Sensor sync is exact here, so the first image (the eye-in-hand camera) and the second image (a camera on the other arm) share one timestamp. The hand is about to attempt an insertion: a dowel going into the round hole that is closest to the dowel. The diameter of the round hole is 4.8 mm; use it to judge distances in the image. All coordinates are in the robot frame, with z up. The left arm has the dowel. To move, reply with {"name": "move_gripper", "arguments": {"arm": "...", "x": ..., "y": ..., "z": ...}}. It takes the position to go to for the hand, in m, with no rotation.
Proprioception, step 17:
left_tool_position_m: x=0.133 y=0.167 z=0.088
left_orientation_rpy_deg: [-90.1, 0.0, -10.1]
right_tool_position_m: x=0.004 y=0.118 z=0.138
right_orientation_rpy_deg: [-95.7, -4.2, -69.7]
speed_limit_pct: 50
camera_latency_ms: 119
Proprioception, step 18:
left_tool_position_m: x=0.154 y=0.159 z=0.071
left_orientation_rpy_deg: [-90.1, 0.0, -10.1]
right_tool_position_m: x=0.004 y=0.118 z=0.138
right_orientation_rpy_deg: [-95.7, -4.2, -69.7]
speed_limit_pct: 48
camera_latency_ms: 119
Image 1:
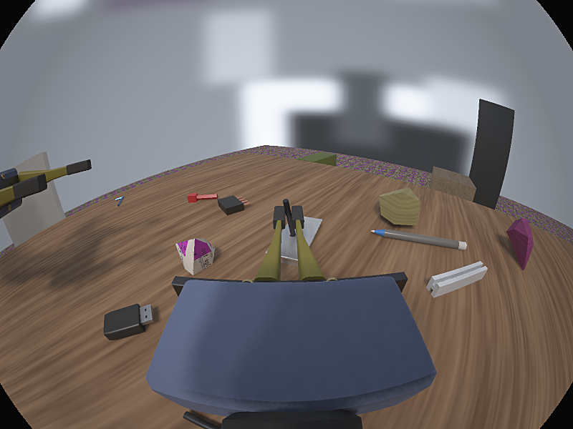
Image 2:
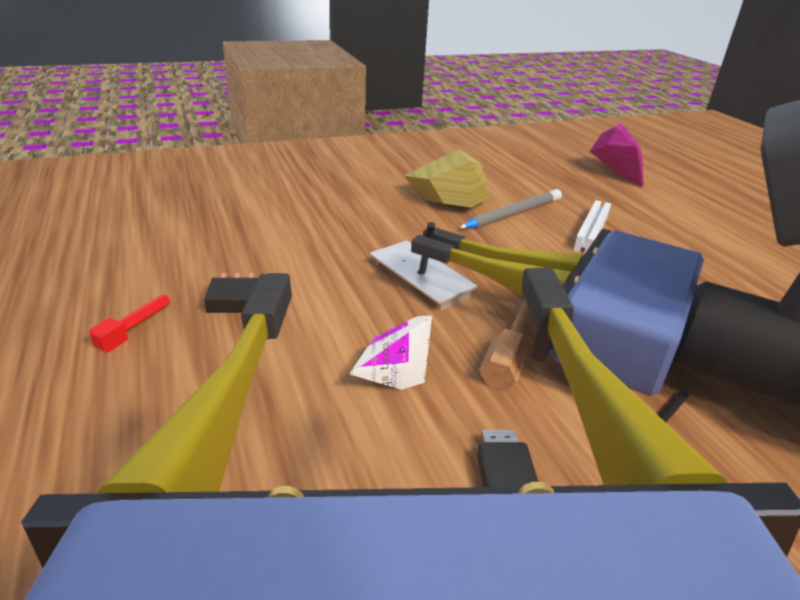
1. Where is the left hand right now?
x=0.154 y=0.159 z=0.071

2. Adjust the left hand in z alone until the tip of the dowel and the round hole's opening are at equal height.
{"name": "move_gripper", "arguments": {"arm": "left", "x": 0.154, "y": 0.159, "z": 0.070}}

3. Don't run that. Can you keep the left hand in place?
{"name": "move_gripper", "arguments": {"arm": "left", "x": 0.154, "y": 0.159, "z": 0.071}}
